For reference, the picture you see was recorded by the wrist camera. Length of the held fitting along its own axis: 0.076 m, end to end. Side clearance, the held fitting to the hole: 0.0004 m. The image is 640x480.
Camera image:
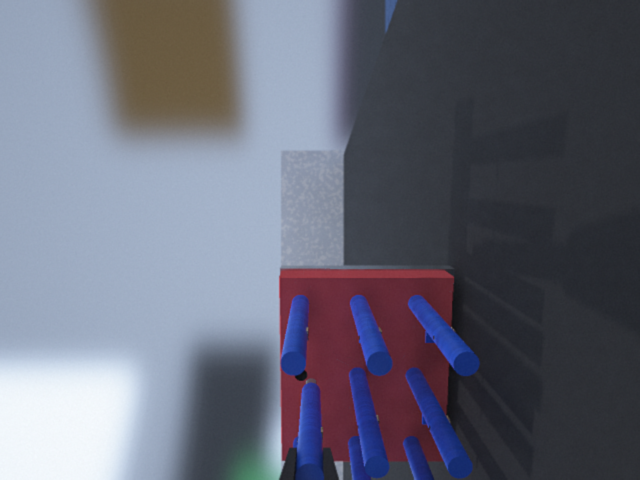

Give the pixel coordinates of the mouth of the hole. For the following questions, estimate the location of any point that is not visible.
[301, 375]
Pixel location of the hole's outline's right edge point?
[307, 375]
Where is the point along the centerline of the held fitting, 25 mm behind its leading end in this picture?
[310, 405]
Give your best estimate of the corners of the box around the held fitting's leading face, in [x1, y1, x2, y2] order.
[305, 378, 317, 389]
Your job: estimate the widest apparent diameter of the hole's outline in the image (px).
13 px
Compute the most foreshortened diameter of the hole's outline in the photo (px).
12 px
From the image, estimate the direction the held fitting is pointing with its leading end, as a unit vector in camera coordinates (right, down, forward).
[0.00, 0.00, 1.00]
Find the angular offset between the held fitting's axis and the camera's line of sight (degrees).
21.0°
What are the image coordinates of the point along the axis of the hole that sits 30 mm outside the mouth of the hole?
[298, 407]
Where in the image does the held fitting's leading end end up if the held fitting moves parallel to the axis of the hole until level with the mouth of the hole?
[311, 375]
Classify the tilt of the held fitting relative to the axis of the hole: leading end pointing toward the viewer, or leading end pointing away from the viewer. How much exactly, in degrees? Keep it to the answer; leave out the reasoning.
Away, 8.3°
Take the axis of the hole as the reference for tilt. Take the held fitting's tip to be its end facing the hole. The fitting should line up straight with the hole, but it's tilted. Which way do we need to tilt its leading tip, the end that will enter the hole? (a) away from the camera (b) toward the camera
b
